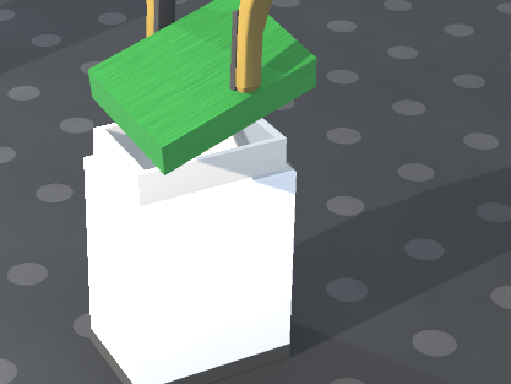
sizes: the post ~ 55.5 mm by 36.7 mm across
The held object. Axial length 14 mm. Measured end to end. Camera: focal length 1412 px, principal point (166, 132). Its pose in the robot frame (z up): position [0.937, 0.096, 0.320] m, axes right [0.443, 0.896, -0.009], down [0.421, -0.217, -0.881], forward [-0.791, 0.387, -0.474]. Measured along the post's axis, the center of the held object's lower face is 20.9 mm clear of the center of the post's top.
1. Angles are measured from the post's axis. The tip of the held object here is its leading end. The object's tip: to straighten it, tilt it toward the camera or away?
Toward, by 21°.
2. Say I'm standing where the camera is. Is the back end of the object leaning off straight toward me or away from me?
Toward
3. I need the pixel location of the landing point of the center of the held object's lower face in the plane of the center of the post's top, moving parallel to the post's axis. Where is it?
(203, 148)
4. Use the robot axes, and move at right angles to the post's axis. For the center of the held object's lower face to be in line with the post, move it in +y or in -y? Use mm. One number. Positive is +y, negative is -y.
0.6
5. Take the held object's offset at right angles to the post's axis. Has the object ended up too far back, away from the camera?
No
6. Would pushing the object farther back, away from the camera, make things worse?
No
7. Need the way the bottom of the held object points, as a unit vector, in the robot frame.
[-0.30, 0.21, -0.93]
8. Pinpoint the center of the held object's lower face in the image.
(203, 92)
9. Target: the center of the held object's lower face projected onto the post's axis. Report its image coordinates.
(188, 77)
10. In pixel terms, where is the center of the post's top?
(188, 133)
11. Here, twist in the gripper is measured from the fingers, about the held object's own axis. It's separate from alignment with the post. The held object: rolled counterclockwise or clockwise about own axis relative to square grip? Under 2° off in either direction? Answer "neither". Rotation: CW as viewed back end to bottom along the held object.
Clockwise
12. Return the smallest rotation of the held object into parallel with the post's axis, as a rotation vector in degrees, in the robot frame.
[-13, -17, 0]
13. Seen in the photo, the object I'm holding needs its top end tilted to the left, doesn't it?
No
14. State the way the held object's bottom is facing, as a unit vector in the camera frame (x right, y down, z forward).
[0.07, 0.65, 0.76]
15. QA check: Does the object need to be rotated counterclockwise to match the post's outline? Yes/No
No
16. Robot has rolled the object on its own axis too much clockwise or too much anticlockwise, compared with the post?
anticlockwise
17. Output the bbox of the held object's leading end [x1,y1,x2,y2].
[92, 16, 316, 176]
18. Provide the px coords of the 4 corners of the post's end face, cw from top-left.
(92, 128), (234, 94), (286, 138), (138, 175)
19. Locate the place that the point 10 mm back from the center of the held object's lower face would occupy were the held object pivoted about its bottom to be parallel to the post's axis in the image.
(203, 64)
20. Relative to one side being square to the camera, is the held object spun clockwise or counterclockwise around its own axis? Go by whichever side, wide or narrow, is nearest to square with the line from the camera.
Counterclockwise
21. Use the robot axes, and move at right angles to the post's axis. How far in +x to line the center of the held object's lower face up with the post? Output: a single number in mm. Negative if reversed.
-11.9
